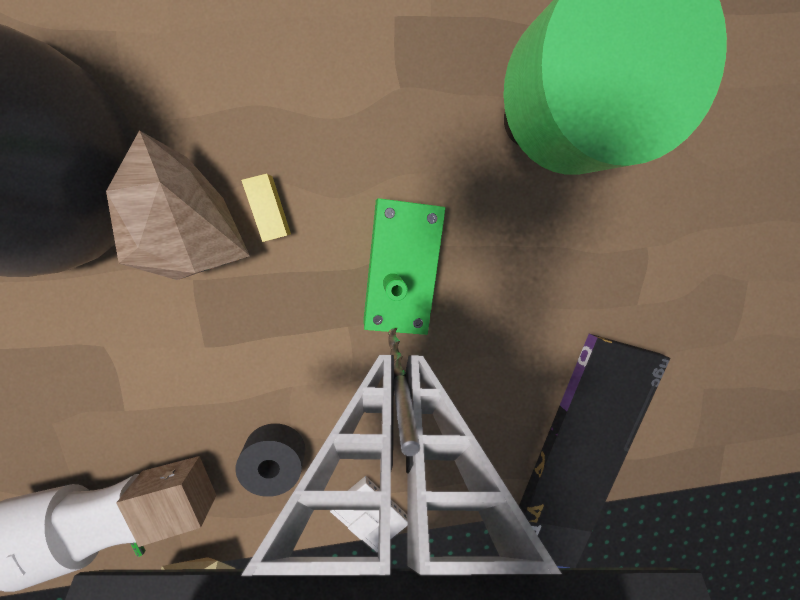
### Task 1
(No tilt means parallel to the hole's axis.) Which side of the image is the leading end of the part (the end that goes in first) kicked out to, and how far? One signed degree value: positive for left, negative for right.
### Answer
-1.9°

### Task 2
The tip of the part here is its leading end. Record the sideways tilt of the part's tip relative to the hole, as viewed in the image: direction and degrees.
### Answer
Right, 1.9°

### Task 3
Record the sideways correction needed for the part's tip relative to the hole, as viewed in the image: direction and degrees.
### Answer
Left, 1.9°

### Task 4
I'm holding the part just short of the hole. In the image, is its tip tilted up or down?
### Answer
Up

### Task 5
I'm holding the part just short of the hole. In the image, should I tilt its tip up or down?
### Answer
Down

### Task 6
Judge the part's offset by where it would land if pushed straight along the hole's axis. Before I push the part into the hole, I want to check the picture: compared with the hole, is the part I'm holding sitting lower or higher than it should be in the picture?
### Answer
lower

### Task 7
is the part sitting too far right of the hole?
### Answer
no
